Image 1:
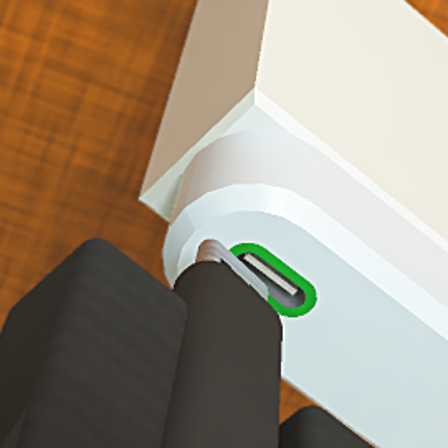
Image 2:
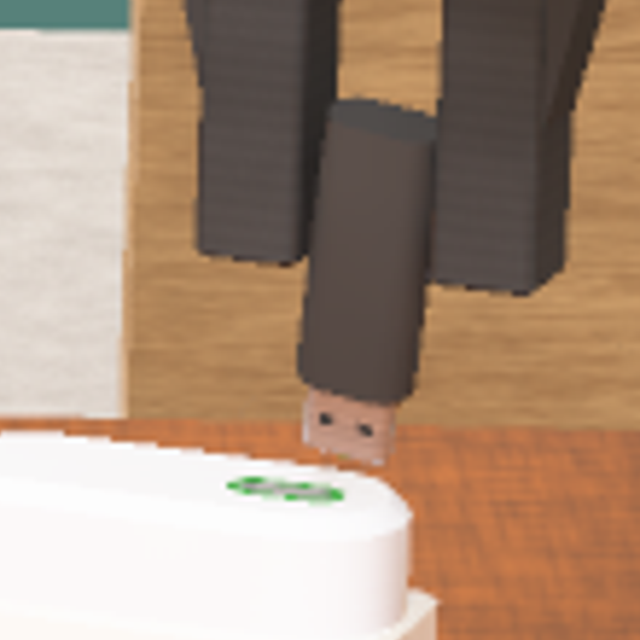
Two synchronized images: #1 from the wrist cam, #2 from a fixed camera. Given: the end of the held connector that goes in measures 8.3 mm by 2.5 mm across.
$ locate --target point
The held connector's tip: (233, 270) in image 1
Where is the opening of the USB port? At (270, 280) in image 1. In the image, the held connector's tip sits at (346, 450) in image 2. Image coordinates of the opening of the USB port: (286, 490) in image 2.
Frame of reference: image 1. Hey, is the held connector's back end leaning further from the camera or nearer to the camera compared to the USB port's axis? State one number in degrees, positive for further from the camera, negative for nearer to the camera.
-14.6

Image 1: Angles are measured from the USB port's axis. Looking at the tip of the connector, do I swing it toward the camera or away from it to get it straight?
Toward

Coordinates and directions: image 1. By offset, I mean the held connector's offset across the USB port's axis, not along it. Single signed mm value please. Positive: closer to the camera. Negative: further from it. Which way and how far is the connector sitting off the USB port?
5.1

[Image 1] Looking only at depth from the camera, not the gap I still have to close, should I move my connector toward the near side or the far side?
Toward the far side.
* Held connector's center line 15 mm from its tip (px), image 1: (220, 362)
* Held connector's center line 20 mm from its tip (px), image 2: (370, 254)
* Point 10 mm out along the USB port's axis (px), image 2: (291, 383)
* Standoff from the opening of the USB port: 5.0 mm
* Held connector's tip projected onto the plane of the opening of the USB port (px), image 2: (343, 504)
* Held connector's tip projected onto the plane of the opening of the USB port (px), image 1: (238, 234)
